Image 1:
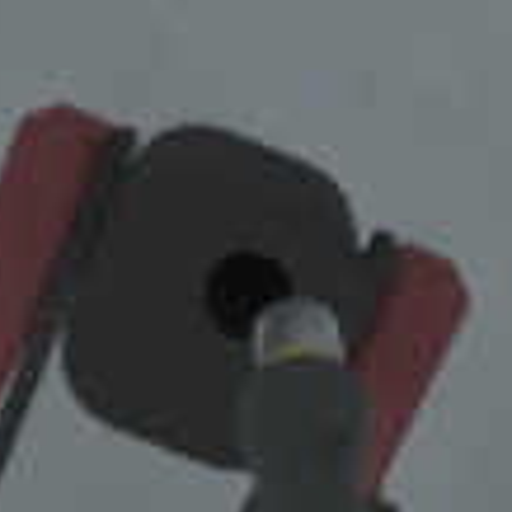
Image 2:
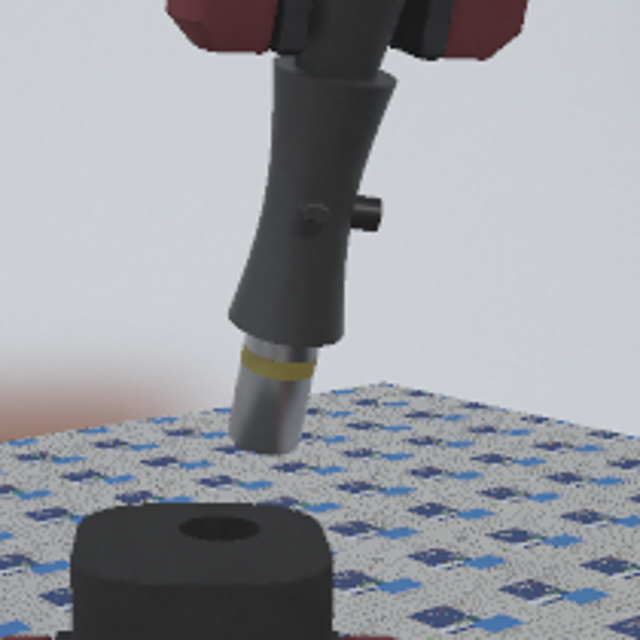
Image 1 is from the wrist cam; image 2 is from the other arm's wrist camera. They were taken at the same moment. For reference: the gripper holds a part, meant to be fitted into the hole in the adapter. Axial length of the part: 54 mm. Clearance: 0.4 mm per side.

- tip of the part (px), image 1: x=296, y=333
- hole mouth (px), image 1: x=248, y=296
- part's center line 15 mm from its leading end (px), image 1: x=308, y=462
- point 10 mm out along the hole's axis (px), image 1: x=246, y=332
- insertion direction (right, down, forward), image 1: [-0.02, -0.15, 0.99]
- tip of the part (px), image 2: x=263, y=438
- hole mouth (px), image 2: x=219, y=528
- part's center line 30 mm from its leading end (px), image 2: x=339, y=47
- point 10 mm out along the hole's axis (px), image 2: x=220, y=400
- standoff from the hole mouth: 7.0 mm
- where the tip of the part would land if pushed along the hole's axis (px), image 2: x=261, y=526
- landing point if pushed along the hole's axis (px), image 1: x=294, y=308
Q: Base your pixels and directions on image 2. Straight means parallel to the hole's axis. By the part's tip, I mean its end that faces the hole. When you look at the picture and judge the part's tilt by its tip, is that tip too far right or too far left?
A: The tip is too far left.
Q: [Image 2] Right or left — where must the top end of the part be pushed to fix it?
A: It must be pushed to the left.
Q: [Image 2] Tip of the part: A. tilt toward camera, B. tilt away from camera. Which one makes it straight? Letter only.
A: A
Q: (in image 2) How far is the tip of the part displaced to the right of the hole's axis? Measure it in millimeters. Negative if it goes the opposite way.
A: 3.3
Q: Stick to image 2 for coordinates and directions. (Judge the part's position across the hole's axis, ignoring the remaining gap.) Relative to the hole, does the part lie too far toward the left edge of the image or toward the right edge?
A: It lies too far toward the right edge.
